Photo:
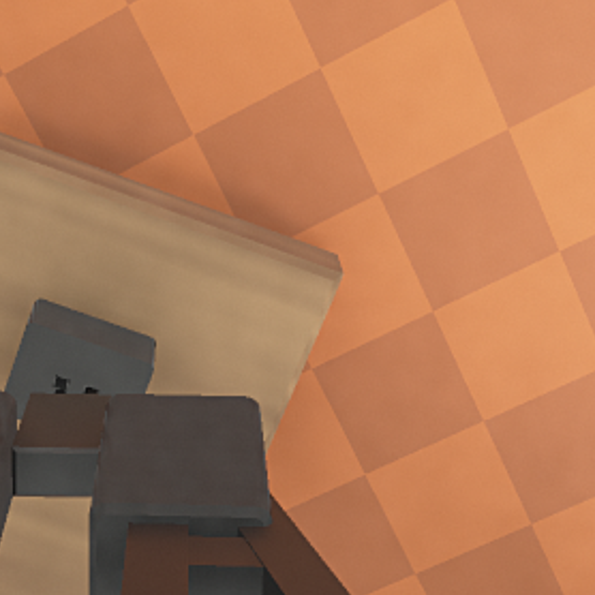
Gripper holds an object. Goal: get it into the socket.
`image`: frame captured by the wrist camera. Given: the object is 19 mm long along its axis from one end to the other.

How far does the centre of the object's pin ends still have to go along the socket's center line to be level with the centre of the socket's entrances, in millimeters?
3.7 mm
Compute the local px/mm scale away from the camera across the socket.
11.4
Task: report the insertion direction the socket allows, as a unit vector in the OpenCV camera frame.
[0.04, -0.42, 0.90]
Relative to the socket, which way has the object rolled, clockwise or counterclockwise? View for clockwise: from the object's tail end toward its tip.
Counterclockwise
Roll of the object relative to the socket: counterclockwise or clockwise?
Counterclockwise
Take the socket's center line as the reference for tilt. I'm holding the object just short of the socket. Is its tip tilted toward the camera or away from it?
Away from the camera.
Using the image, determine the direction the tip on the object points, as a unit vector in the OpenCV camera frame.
[0.04, -0.35, 0.94]
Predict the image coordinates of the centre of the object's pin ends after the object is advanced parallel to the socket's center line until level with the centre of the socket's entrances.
[80, 378]
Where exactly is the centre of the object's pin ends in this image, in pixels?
[76, 394]
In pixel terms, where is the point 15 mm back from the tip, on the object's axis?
[61, 455]
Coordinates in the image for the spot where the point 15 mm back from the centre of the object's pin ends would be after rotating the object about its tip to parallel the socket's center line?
[60, 471]
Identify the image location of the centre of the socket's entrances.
[75, 389]
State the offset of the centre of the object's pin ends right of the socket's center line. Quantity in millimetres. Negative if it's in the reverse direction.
0.2
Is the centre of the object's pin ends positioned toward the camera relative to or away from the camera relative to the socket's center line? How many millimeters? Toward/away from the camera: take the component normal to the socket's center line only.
Toward, 1.0 mm
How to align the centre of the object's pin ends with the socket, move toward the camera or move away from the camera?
Away
